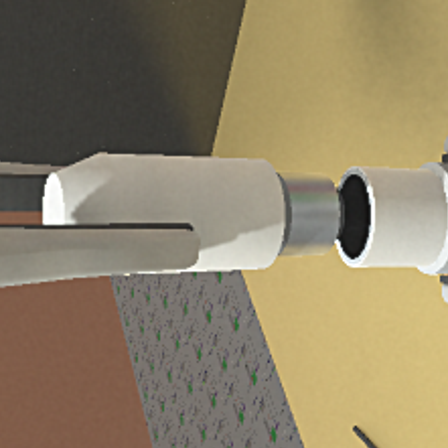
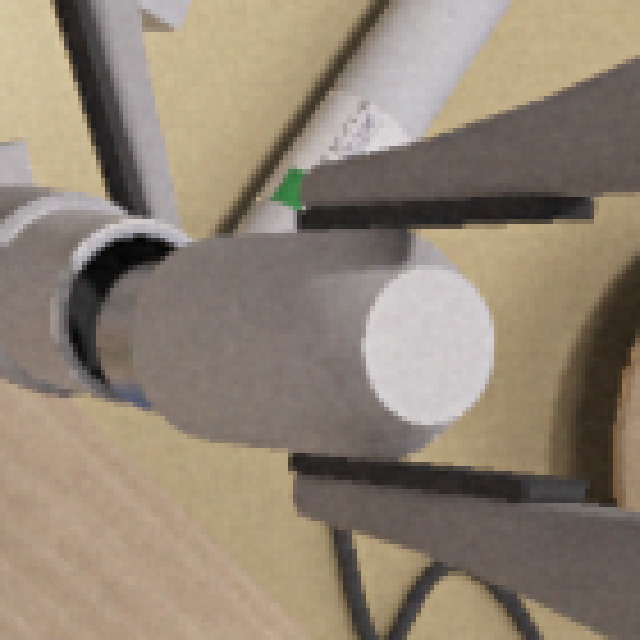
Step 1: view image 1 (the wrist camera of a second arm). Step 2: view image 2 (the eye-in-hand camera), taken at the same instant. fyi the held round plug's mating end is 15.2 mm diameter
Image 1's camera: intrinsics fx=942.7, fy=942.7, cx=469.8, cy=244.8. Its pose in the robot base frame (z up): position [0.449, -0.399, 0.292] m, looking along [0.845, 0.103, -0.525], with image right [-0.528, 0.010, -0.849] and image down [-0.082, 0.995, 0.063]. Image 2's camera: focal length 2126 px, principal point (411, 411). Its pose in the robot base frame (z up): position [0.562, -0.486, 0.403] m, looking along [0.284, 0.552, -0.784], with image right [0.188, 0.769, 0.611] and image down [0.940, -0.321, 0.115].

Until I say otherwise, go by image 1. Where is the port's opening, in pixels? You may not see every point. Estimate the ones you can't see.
(353, 216)

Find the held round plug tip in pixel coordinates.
(330, 213)

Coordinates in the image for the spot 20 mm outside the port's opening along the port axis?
(247, 214)

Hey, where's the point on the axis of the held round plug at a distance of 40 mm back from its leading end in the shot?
(108, 214)

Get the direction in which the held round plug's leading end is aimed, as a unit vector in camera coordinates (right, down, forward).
[0.80, -0.02, 0.61]

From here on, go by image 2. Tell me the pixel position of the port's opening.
(138, 312)

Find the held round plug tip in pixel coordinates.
(156, 337)

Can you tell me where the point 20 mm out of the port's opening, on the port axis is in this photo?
(237, 338)

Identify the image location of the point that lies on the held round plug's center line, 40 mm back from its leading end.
(374, 344)

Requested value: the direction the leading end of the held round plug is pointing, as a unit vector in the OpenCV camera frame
[-0.55, -0.04, 0.83]

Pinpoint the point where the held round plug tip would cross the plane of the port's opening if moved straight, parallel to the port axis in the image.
(139, 332)

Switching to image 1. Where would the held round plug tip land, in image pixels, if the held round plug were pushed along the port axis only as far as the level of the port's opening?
(348, 214)

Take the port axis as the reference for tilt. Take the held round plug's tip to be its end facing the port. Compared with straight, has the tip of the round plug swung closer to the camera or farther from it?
farther

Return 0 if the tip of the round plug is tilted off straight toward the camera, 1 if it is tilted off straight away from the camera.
1

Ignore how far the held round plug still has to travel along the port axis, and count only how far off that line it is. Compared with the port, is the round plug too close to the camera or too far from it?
Too far

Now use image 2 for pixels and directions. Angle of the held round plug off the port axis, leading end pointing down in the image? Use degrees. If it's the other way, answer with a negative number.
6

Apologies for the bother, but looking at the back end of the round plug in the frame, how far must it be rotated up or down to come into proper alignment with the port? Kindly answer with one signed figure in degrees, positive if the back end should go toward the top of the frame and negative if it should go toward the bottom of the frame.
-6°

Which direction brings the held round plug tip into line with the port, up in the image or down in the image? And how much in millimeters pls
up, 2 mm

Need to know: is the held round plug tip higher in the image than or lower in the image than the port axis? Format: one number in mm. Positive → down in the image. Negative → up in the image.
2
